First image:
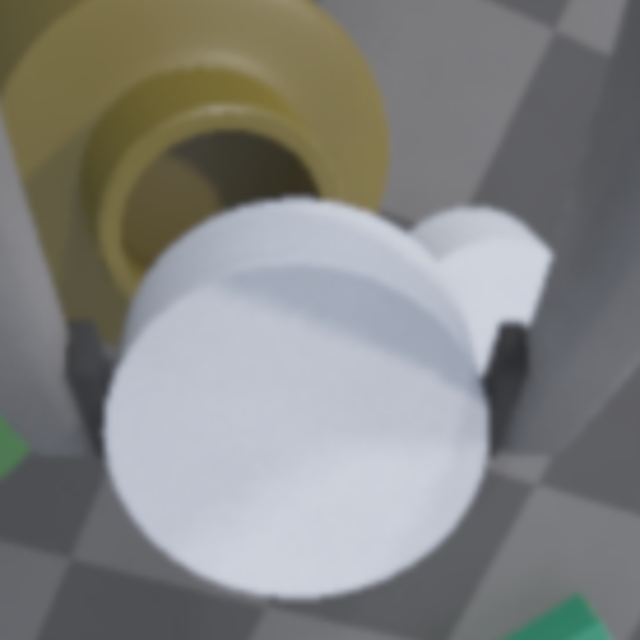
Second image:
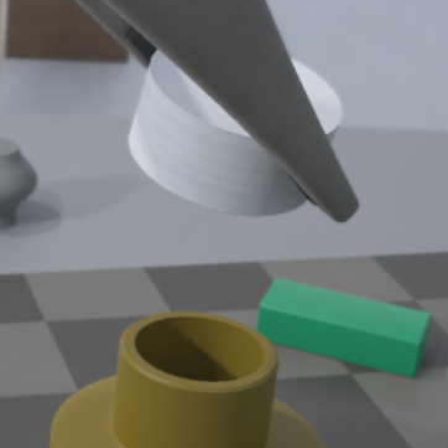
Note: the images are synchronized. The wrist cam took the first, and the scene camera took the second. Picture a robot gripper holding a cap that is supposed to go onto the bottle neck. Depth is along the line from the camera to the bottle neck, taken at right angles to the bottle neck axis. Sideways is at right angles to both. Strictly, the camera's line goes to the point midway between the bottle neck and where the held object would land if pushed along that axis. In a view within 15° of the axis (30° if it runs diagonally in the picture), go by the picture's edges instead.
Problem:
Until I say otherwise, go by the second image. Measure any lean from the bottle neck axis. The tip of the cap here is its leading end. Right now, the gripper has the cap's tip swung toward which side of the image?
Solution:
Left
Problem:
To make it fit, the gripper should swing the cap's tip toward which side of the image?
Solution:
Right
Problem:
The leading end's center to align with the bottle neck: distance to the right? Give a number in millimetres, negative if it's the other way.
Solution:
0
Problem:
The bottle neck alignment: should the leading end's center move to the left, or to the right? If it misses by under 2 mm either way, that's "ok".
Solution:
ok
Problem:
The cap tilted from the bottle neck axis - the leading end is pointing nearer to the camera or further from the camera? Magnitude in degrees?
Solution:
Further, 9°
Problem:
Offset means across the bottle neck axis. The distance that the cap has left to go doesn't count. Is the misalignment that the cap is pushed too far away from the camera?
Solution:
No
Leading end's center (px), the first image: [296, 361]
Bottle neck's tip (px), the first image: [223, 226]
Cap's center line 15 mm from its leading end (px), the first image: [296, 436]
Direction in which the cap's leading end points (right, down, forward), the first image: [0.00, -0.51, 0.86]
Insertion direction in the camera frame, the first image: [-0.24, -0.49, 0.84]
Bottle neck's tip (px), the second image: [199, 347]
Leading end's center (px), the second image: [220, 160]
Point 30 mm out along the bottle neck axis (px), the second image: [215, 207]
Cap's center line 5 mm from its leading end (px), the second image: [228, 137]
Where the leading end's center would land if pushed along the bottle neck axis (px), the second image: [198, 350]
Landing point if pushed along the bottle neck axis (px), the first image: [217, 220]
